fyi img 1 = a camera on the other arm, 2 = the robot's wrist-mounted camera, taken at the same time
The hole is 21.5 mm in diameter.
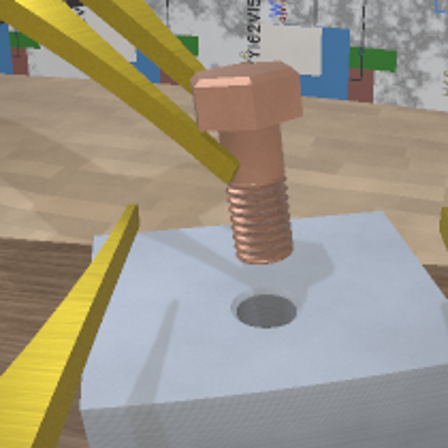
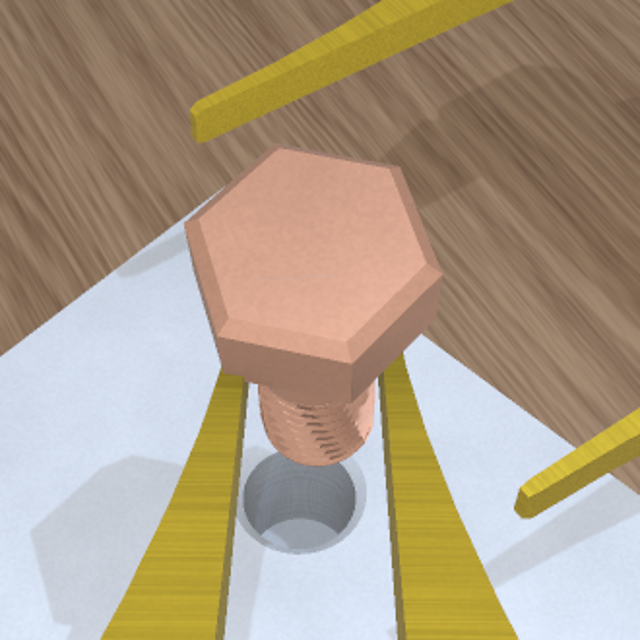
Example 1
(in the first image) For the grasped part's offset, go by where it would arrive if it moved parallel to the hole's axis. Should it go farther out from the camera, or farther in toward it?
Farther out from the camera, 3.7 mm.

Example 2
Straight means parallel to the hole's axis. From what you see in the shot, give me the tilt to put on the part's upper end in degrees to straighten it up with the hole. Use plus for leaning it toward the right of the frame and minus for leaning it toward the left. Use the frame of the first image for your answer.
6°

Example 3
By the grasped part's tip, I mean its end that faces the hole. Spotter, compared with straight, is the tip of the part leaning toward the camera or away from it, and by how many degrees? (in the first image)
Toward the camera, 6°

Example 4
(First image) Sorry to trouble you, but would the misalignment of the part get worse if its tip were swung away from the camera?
No

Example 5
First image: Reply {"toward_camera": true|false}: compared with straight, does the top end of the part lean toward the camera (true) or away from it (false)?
{"toward_camera": false}
